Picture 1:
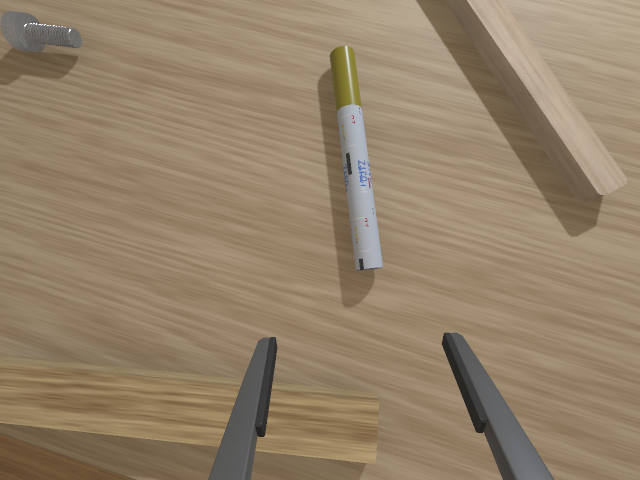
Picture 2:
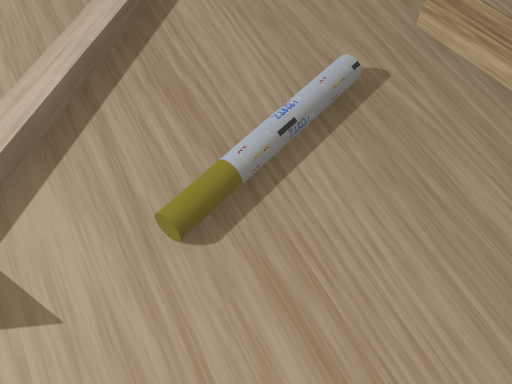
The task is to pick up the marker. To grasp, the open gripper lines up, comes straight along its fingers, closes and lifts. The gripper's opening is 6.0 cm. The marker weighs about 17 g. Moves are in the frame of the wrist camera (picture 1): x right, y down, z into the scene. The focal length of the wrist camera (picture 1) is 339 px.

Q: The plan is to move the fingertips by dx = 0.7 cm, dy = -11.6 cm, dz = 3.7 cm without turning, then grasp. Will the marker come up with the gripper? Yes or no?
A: No

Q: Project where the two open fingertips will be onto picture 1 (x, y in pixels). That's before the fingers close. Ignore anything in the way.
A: (301, 73) and (429, 67)

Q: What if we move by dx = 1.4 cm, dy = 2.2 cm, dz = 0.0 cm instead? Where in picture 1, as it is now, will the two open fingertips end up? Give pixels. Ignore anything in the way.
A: (316, 401) and (482, 398)

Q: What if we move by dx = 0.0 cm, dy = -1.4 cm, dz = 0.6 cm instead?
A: (278, 299) and (436, 295)

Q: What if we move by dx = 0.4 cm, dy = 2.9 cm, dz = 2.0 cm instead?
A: (291, 397) and (434, 394)

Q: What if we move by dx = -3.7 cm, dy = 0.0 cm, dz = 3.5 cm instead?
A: (208, 319) and (335, 315)
